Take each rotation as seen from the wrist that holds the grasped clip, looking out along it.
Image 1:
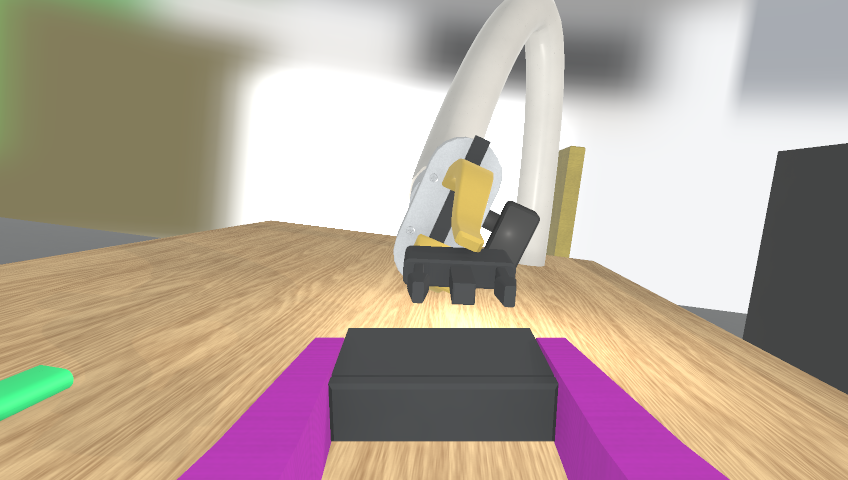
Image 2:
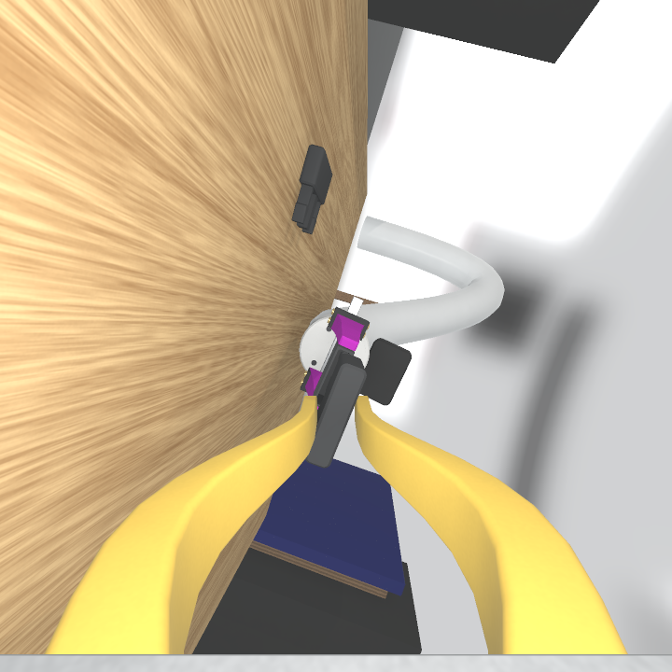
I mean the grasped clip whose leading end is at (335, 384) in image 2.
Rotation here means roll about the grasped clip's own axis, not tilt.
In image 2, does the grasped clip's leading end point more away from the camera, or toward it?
away
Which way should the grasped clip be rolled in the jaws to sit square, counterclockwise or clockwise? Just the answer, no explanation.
counterclockwise
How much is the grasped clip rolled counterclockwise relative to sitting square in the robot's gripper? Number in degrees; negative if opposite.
-21
